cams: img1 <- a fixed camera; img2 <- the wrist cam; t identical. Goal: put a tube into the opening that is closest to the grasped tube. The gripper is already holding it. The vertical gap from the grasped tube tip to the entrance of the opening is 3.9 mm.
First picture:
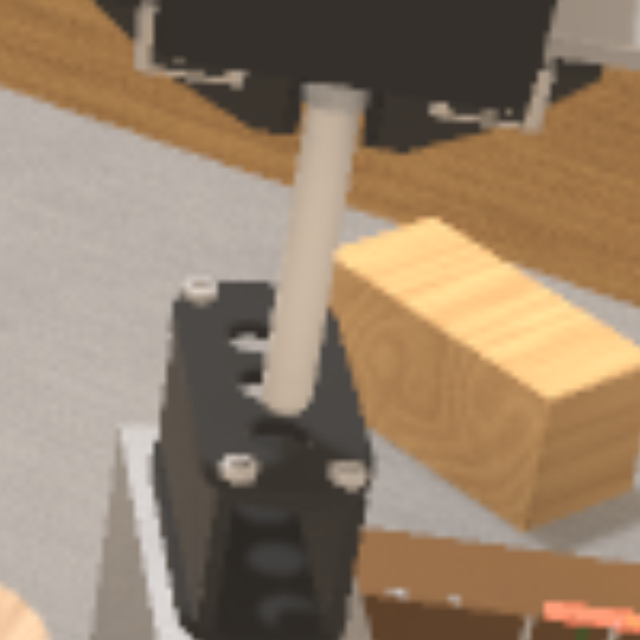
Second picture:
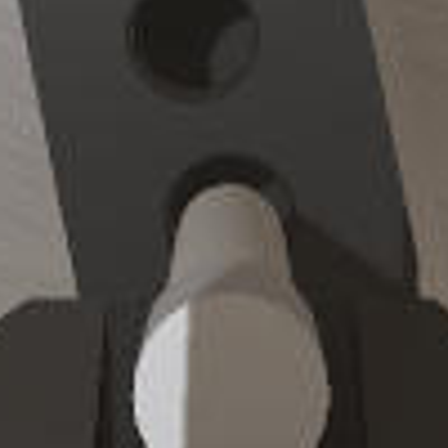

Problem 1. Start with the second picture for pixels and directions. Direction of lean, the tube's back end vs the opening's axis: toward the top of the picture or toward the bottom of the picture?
Up
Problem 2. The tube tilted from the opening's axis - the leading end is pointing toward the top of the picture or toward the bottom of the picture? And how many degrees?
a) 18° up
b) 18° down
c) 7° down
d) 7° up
c
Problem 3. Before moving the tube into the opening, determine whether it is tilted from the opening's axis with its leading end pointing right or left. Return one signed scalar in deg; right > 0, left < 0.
0
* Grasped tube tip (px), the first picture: [283, 413]
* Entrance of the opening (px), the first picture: [280, 433]
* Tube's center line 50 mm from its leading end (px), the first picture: [330, 129]
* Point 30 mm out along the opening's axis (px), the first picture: [305, 276]
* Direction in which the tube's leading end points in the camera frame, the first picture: [-0.12, 0.86, 0.50]
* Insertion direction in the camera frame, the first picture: [-0.10, 0.79, 0.60]
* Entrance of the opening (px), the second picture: [230, 219]
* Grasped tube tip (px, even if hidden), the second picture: [230, 231]
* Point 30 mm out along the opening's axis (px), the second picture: [229, 321]
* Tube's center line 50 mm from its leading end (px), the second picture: [230, 336]
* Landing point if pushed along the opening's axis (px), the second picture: [230, 220]
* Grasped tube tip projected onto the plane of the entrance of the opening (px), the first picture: [280, 433]
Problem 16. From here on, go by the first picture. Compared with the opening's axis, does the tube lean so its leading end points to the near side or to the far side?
Near side
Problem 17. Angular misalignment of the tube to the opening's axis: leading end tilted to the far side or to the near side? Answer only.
Near side
